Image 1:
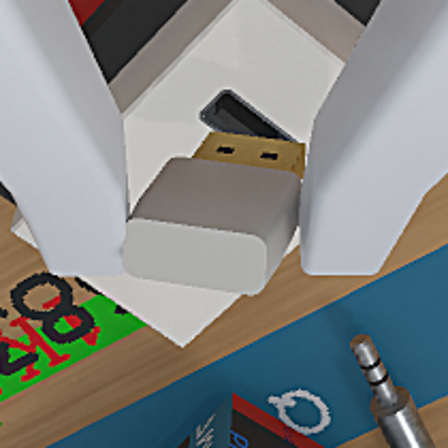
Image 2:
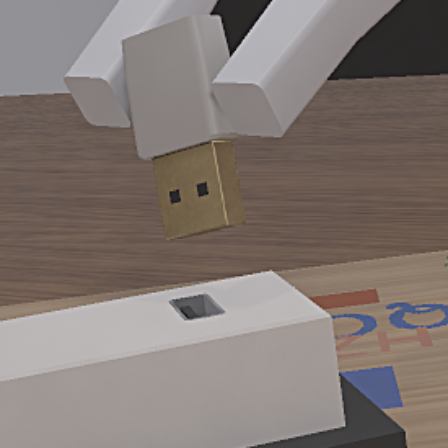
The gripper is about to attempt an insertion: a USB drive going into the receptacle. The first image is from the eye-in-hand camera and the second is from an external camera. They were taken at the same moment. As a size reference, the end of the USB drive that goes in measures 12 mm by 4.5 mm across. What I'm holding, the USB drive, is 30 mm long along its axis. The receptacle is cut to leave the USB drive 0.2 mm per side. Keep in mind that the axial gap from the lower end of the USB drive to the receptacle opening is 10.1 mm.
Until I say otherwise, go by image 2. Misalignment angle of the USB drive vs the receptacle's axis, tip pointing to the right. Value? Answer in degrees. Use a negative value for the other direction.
2
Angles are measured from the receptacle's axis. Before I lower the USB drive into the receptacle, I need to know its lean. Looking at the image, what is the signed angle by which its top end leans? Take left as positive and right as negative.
2°
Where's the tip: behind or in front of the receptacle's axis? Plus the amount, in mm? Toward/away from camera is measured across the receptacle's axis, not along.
Behind, 1.8 mm
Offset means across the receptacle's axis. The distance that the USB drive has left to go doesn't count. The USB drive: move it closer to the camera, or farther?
Closer
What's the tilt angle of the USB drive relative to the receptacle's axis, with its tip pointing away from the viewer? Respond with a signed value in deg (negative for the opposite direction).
-15
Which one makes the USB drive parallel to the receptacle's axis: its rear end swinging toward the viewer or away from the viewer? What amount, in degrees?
Toward, 15 deg
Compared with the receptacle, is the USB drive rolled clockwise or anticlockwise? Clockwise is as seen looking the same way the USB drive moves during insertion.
Anticlockwise
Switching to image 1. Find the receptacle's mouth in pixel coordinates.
(250, 131)
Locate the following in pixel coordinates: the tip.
(257, 153)
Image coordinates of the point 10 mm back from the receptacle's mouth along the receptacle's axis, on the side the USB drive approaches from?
(248, 174)
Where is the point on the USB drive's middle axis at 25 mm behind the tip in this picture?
(205, 237)
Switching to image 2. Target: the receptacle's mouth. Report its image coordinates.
(196, 306)
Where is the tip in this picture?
(205, 231)
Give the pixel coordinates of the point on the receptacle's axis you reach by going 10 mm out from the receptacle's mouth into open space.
(186, 238)
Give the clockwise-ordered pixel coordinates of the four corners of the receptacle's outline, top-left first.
(171, 300), (204, 294), (222, 313), (188, 320)
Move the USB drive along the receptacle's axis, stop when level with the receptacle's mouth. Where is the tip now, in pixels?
(215, 301)
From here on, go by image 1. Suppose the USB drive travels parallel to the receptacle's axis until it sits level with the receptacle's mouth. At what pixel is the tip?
(259, 110)
